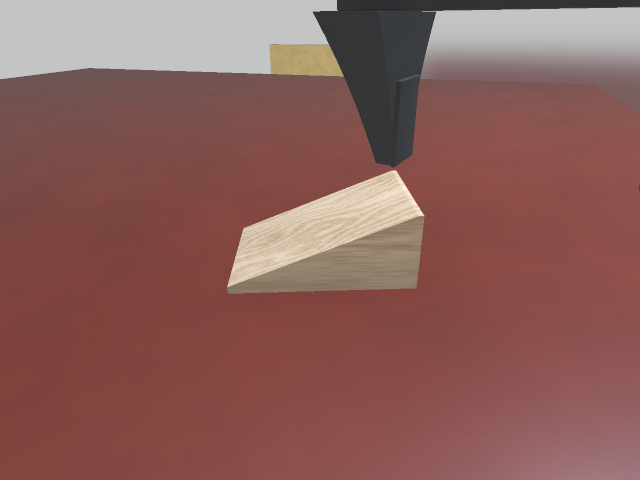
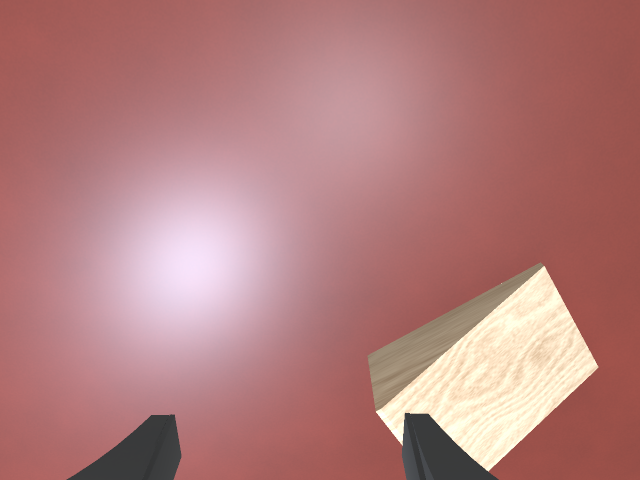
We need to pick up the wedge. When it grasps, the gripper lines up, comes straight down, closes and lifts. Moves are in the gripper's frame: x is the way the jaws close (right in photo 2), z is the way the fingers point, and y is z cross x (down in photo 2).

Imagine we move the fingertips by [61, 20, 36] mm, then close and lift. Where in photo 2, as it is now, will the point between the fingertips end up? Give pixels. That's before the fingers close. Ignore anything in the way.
[464, 401]

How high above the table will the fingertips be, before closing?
19 mm

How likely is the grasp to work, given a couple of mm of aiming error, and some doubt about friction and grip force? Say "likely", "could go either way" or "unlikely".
unlikely
